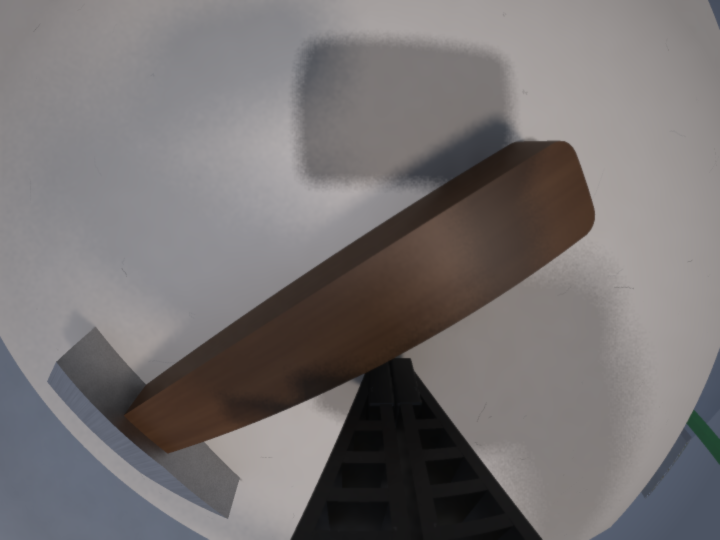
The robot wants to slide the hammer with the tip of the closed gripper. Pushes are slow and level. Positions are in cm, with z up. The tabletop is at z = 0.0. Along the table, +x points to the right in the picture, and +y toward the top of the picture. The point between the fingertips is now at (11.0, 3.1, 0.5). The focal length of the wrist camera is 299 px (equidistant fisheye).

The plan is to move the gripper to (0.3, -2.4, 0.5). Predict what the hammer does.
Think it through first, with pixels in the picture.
The push goes from (386, 378) to (166, 441).
In the picture, it goes mostly left.
The center of mass is at (143, 420). Projected to the push's height, it's at (151, 407).
The push's line passes below the center of mass.
Pushing left, below the center of mass, turns it clockwise.
Answer: It slides, and turns clockwise by about 20° (seen from above).
